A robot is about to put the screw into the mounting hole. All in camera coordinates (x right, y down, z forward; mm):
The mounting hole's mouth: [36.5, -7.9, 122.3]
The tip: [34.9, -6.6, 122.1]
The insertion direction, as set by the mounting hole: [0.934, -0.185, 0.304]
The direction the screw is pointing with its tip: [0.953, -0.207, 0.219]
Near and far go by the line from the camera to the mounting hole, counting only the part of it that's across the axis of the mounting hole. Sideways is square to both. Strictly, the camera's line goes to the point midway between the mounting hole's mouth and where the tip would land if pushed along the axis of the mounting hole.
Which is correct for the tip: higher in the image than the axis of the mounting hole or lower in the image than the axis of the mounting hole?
lower

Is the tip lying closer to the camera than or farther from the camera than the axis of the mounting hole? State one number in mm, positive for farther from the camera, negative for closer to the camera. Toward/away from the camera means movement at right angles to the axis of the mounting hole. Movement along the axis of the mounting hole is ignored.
0

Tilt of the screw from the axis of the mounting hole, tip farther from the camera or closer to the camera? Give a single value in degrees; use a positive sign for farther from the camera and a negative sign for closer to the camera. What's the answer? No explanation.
-5

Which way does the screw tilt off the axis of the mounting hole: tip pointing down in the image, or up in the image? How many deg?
up, 1 degree
